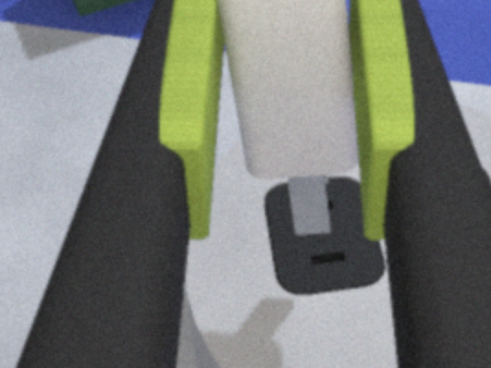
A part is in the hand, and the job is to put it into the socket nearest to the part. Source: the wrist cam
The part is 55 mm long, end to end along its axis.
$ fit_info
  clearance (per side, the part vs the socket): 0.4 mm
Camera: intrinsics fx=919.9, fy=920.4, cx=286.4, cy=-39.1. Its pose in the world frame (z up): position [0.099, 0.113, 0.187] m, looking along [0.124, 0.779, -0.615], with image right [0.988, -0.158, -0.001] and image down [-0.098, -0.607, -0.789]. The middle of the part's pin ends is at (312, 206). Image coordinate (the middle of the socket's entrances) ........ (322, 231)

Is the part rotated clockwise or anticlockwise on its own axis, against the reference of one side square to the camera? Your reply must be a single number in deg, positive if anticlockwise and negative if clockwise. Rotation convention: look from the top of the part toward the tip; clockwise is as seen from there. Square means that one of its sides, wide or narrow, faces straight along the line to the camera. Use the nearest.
-4
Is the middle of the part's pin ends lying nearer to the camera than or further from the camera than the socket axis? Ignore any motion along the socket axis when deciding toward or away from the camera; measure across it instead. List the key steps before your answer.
Tip at (312, 206), socket at (322, 231)
Gap along the axis ≈ 18.6 mm
Pushed straight in, it lands at (311, 264)
Its miss has a component of 33.0 px nearer to the camera
Scale that way ≈ 4.22 px/mm
Offset = 33.0 / 4.22 = 7.8 mm
Answer: Nearer
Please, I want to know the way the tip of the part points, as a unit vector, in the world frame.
[0.08, -0.15, -0.98]
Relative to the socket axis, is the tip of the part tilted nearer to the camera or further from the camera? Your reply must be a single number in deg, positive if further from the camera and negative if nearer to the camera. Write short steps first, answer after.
If it were straight, the part would be seen about 37° from end-on
It's seen about 45° from end-on
Its top leans 45 - 37 = 8° further from the camera, so its tip points nearer to the camera
Answer: -8
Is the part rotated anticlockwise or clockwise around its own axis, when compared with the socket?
Clockwise
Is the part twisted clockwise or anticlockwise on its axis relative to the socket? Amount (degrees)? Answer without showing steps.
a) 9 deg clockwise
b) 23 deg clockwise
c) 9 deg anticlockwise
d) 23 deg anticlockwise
a
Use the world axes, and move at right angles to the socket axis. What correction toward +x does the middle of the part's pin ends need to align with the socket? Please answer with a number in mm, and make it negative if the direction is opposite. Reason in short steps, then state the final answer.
Move to the right ≈ 2.1 mm, along [0.98, -0.21, 0.00]
Move further from the camera ≈ 7.8 mm, along [0.21, 0.98, 0.00]
x: 2.1 × 0.98 + 7.8 × 0.21 = 3.7 mm
Answer: 3.7
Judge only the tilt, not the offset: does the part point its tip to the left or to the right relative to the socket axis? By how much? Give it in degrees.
Right, 7 deg
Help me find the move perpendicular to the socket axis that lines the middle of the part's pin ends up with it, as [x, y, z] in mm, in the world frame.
[3.7, 7.2, 0.0]
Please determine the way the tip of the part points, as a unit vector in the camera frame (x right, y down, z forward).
[0.11, 0.86, 0.50]
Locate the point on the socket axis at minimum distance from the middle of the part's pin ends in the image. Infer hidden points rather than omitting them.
(324, 173)
